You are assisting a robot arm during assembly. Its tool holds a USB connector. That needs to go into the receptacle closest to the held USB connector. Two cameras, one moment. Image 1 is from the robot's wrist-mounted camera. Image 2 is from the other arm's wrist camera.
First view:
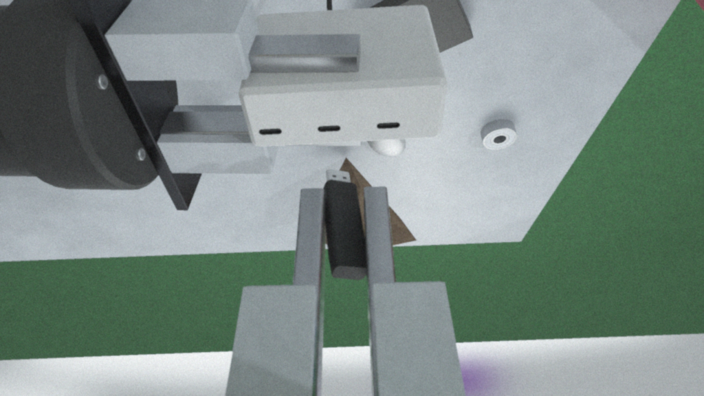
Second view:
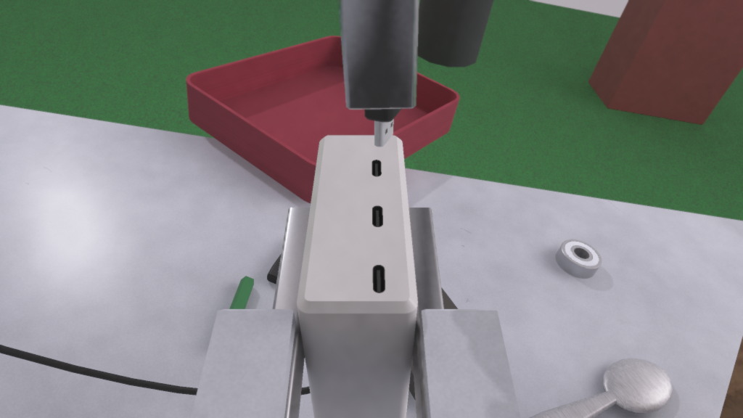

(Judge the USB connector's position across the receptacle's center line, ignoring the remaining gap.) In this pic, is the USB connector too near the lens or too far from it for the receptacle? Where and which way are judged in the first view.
Too far

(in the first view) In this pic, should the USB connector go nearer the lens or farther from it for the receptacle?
Nearer

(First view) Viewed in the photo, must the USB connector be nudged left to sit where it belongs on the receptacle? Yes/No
Yes

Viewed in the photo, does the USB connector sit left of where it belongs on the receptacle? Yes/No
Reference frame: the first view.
No

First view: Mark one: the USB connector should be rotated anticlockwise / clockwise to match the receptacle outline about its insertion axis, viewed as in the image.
anticlockwise

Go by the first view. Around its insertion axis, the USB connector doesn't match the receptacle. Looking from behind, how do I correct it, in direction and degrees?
Counter-clockwise by 21.6°

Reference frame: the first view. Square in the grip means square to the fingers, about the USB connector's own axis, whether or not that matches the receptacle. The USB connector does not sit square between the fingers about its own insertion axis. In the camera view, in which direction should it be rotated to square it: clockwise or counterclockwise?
Counterclockwise

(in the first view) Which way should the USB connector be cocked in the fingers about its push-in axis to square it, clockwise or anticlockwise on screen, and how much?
anticlockwise, 19.9°

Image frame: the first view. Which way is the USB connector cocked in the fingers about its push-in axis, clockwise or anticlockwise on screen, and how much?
clockwise, 19.9°

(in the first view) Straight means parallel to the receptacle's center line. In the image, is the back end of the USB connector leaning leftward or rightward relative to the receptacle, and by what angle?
Rightward, 5.0°

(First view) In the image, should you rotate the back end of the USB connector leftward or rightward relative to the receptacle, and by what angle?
Leftward, 5.0°

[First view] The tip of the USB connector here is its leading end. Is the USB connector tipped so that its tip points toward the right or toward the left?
Its tip points toward the left.
